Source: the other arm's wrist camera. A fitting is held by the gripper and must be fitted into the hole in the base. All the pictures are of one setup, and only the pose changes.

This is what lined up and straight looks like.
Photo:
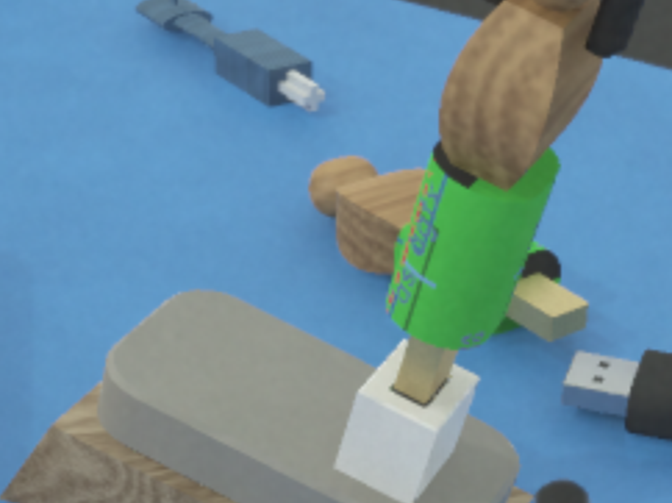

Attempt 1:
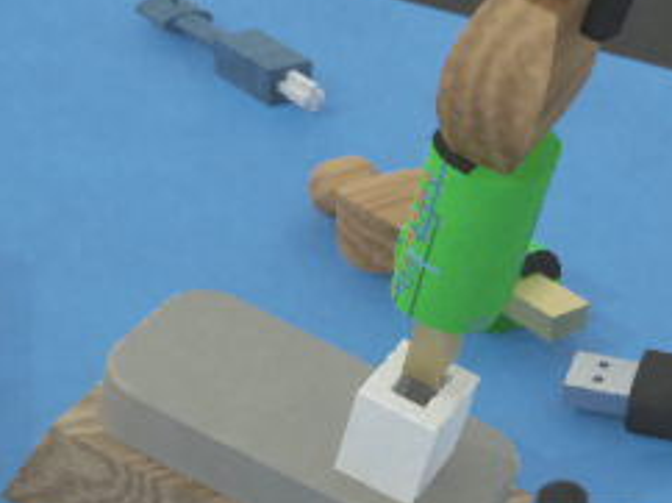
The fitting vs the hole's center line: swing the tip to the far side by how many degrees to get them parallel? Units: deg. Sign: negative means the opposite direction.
-2.1

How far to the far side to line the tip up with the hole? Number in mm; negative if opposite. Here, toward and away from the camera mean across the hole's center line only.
-2.8

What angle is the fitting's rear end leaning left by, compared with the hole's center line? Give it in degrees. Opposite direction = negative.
1.4

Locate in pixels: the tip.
(429, 365)

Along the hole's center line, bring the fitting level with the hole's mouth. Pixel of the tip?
(426, 373)

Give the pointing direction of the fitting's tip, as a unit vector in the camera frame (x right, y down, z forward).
[-0.29, 0.67, 0.68]

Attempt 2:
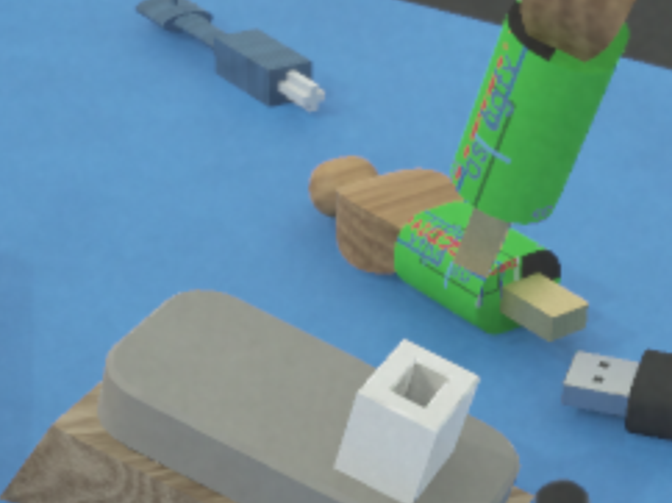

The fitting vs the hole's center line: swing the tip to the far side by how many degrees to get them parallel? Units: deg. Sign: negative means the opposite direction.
-4.0

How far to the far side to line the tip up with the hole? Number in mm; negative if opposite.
-9.8

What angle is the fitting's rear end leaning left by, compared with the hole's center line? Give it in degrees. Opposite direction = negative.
-2.1

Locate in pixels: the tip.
(477, 254)

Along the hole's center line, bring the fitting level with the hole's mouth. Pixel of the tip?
(444, 351)

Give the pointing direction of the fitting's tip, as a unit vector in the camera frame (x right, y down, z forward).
[-0.35, 0.63, 0.70]

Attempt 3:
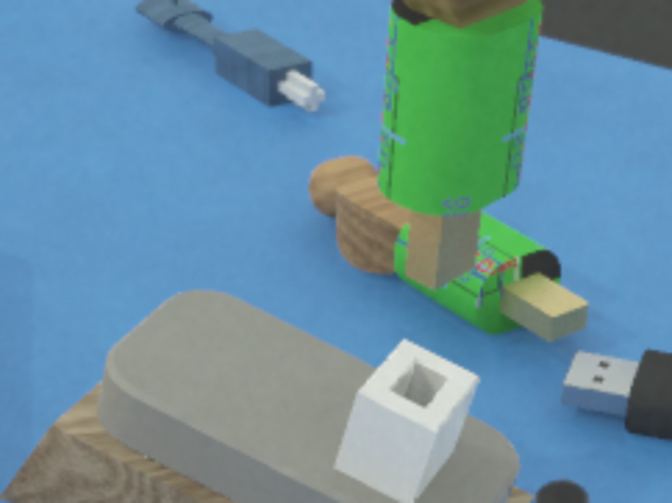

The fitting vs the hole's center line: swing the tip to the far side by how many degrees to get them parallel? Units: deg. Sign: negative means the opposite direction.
2.0

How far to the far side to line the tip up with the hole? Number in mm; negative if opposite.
-1.2

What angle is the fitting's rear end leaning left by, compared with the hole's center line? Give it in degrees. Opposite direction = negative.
11.0

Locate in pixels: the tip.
(440, 272)

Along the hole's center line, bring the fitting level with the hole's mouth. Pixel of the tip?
(406, 373)

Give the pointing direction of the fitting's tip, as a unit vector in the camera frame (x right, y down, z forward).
[-0.14, 0.76, 0.64]

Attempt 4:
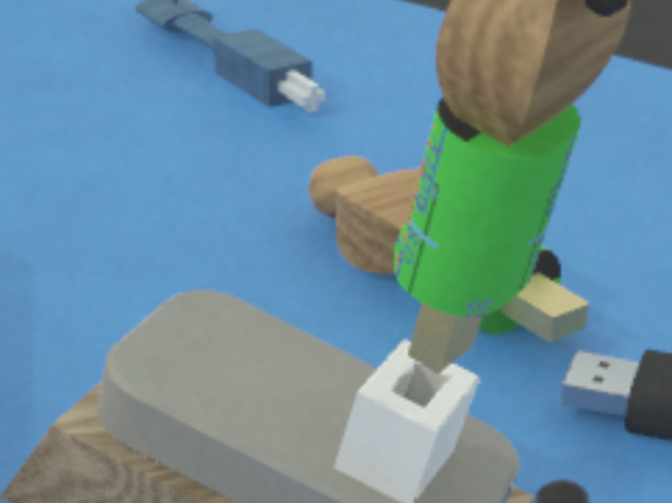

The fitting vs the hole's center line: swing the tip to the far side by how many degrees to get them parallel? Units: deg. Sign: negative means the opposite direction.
-2.2

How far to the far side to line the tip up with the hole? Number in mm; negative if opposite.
6.7

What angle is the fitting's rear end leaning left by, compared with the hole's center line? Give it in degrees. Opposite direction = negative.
2.1

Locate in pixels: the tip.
(440, 352)

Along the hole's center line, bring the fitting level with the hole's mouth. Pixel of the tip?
(419, 411)

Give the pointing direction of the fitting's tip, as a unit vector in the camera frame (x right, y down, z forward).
[-0.28, 0.67, 0.68]

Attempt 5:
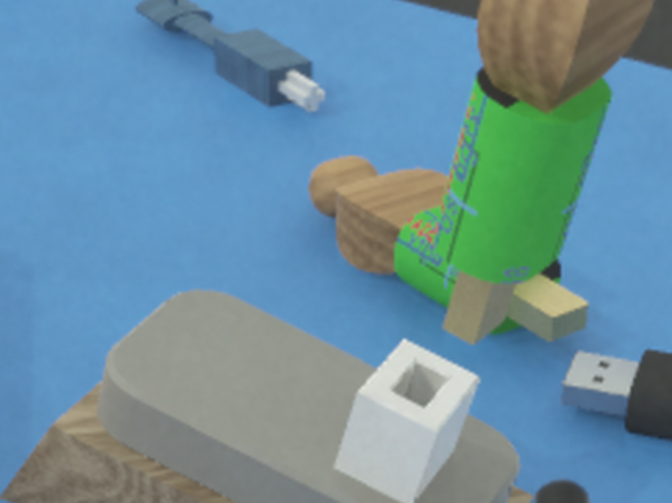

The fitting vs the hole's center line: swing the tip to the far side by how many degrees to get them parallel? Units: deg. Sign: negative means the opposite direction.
0.7

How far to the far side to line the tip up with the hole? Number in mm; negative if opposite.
-2.4

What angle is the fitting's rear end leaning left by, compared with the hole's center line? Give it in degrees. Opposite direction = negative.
2.6

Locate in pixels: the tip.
(473, 325)

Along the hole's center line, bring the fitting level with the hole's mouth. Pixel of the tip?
(452, 384)

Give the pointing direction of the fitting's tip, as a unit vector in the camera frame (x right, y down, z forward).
[-0.28, 0.71, 0.65]

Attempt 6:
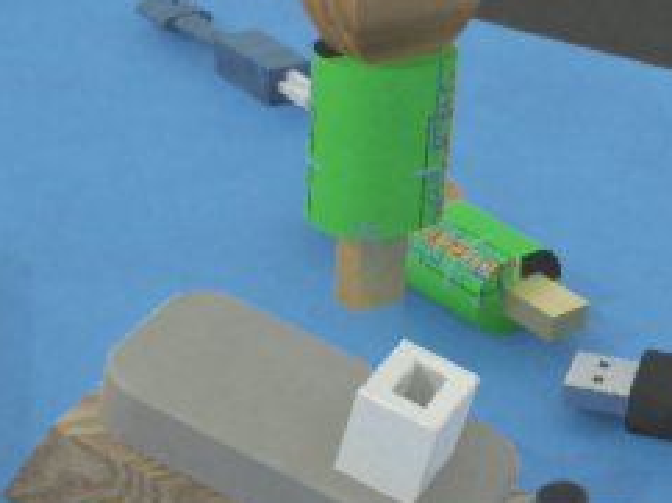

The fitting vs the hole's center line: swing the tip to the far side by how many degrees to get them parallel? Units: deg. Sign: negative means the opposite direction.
7.0

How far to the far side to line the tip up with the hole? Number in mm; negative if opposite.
-13.7

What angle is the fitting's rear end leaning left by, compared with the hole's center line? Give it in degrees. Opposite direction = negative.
11.9

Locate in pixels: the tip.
(368, 300)

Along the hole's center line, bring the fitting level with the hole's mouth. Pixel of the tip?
(366, 308)

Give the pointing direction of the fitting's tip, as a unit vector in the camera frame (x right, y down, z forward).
[-0.13, 0.81, 0.57]

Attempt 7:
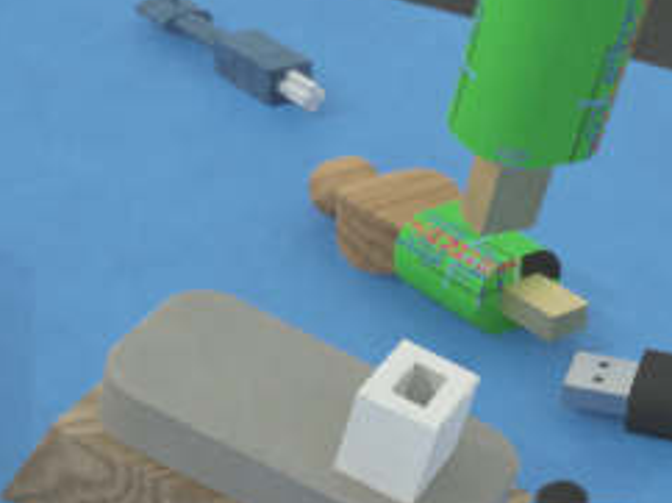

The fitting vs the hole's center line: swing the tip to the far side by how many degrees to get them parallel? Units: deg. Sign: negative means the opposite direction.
-1.7

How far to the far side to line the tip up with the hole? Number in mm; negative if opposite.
1.0

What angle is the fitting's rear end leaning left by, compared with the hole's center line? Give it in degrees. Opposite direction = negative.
1.9

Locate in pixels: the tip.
(496, 221)

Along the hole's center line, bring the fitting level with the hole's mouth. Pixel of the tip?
(436, 392)

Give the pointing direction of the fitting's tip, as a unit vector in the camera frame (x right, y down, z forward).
[-0.29, 0.68, 0.68]
